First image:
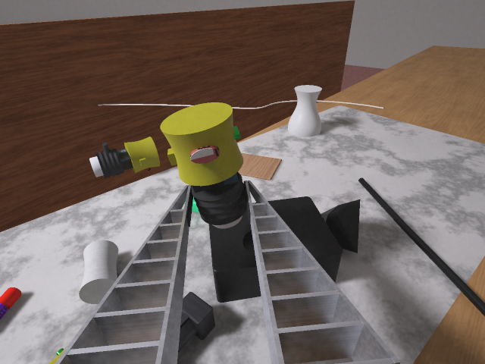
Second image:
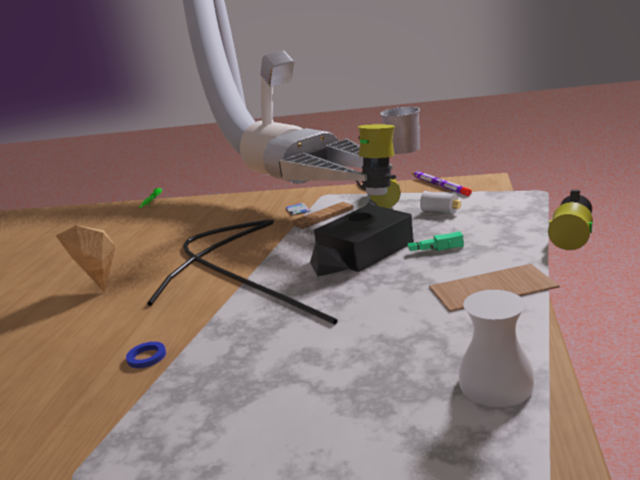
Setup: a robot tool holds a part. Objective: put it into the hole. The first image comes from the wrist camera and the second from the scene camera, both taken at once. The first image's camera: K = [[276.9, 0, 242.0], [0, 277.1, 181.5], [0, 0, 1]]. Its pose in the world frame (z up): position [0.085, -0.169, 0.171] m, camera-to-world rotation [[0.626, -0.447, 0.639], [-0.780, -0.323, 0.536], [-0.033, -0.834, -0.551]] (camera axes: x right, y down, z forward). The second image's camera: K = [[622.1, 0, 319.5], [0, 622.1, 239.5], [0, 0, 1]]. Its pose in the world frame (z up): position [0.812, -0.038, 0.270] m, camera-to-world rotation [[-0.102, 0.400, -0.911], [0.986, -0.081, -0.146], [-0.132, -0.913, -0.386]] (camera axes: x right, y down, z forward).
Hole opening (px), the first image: (261, 241)
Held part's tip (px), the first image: (226, 216)
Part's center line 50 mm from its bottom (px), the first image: (206, 150)
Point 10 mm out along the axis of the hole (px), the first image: (261, 230)
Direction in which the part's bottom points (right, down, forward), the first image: [0.19, 0.80, 0.58]
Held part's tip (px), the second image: (376, 192)
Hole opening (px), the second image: (360, 217)
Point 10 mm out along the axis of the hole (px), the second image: (359, 208)
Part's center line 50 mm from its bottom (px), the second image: (376, 145)
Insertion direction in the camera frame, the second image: [0.13, 0.91, 0.39]
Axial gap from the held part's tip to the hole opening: 0.0209 m
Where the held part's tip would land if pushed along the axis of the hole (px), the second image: (378, 211)
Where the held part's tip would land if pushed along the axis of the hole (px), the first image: (228, 239)
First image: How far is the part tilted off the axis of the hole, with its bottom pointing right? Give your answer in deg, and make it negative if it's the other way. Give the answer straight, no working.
9
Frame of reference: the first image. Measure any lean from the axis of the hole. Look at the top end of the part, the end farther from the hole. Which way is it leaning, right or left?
Left
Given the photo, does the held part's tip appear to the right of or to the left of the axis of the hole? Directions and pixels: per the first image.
Left
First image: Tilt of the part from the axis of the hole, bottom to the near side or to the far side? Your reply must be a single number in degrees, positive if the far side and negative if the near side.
2
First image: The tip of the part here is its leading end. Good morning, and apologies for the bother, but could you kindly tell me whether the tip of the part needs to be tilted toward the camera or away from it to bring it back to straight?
Toward
